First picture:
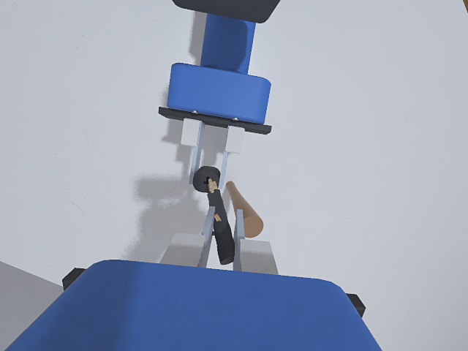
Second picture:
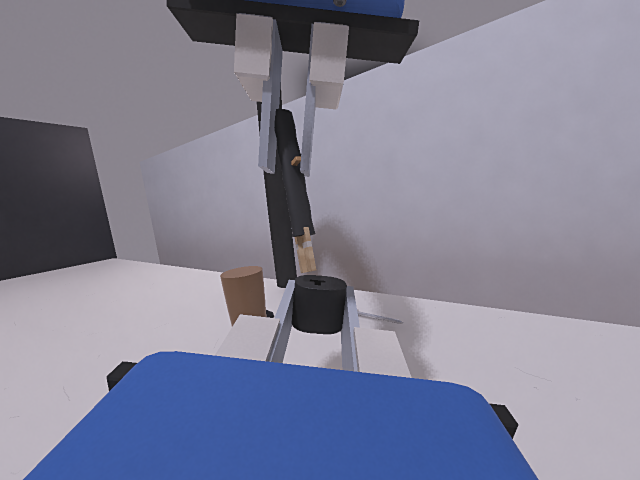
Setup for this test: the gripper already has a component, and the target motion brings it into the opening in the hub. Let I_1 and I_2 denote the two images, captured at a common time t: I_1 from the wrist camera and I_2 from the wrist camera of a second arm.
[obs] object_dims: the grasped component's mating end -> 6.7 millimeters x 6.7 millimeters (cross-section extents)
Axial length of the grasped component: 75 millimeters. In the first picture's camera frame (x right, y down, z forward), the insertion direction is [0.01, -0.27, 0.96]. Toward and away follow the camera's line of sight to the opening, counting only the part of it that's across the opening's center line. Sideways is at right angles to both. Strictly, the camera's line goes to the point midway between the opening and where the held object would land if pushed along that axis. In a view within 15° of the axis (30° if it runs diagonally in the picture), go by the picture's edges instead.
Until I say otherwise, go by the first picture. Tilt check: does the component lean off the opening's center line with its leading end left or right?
Left

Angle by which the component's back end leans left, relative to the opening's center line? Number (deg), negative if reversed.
-19

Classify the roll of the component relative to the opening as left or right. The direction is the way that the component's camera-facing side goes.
Left

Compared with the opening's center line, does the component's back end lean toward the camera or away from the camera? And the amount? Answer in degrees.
Away, 10°

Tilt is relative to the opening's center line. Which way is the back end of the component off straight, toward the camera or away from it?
Away from the camera, by 10°.

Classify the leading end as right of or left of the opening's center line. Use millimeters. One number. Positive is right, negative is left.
3.0

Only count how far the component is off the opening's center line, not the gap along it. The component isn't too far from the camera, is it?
No, it isn't.
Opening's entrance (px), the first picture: (207, 180)
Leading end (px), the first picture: (211, 181)
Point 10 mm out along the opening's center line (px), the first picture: (205, 184)
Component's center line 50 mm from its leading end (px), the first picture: (221, 225)
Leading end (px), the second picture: (310, 271)
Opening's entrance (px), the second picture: (317, 282)
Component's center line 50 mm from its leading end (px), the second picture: (291, 162)
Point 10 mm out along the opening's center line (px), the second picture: (319, 260)
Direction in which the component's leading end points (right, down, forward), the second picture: [0.18, 0.98, -0.12]
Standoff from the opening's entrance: 5.1 mm
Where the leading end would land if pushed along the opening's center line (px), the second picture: (309, 282)
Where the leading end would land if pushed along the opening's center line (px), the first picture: (211, 179)

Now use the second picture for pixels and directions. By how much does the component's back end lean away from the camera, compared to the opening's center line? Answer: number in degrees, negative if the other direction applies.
15

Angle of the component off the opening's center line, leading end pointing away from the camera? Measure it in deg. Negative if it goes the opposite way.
-15
